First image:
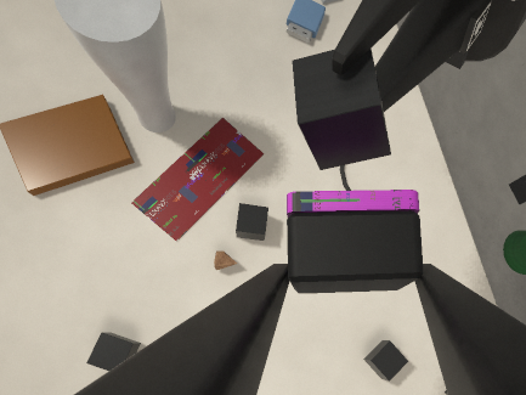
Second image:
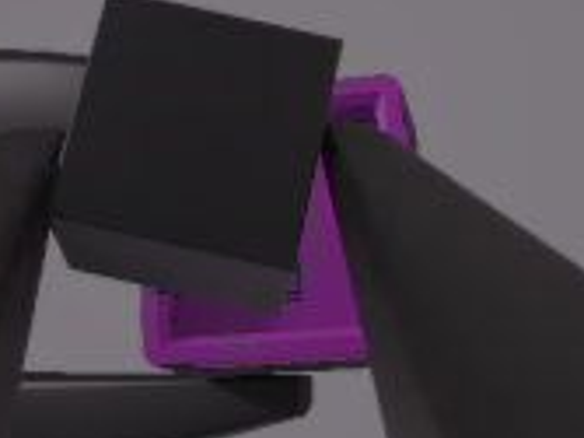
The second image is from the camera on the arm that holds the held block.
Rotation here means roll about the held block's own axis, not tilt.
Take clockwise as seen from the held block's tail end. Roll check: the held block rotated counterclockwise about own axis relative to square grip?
no
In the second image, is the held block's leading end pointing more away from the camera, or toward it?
away
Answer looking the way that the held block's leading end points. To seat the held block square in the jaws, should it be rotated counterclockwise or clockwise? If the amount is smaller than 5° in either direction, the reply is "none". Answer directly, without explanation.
counterclockwise
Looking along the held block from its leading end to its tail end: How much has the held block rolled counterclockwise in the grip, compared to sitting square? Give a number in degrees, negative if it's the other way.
14
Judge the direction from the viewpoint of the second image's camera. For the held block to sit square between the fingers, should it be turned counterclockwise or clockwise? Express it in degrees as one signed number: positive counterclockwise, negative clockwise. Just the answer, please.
14
